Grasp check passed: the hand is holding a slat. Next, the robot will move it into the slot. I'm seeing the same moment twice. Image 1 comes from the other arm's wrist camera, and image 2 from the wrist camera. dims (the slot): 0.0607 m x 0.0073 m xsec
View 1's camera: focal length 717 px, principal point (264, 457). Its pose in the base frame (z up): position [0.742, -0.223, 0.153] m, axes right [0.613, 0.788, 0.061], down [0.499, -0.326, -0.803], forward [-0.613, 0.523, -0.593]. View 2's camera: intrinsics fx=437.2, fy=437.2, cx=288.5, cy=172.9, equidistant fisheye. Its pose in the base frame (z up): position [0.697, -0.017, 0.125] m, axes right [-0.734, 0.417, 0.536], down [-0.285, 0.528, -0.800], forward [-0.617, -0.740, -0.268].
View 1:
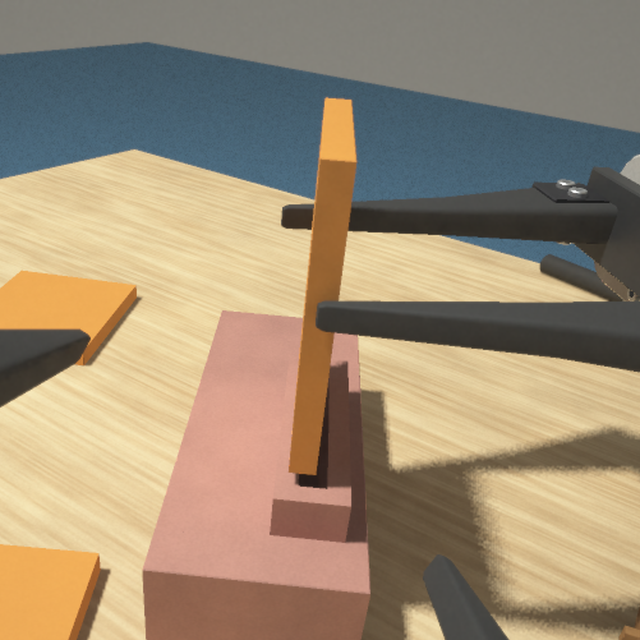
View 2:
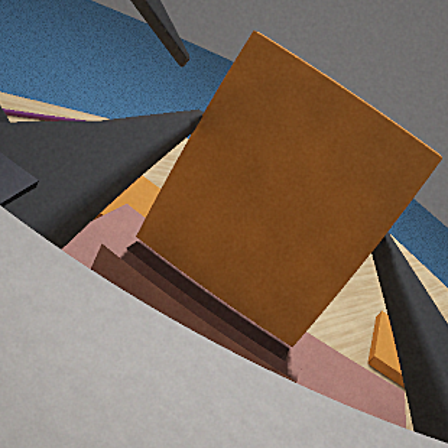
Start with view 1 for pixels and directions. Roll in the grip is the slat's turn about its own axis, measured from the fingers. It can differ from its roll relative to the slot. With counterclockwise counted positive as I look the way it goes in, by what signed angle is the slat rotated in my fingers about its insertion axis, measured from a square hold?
-10.3°
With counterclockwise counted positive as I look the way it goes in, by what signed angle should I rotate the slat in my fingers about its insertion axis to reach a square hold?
10.3°
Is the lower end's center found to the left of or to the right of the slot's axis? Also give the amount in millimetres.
3.0 mm left
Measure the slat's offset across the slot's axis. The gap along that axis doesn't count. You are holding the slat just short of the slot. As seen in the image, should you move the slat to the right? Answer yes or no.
Yes
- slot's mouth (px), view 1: (315, 420)
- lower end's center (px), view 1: (306, 408)
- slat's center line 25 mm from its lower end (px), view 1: (315, 325)
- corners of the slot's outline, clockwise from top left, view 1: (306, 366), (329, 368), (327, 489), (298, 486)
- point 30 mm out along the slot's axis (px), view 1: (328, 321)
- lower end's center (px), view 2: (215, 289)
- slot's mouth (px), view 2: (207, 301)
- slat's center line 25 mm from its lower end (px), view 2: (255, 229)
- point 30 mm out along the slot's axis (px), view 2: (255, 229)
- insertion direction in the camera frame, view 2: [-0.54, 0.80, 0.27]
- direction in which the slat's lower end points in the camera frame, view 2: [-0.54, 0.80, 0.27]
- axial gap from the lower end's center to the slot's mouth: 3.6 mm
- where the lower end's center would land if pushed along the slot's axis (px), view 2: (210, 296)
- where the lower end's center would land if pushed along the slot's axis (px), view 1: (305, 419)
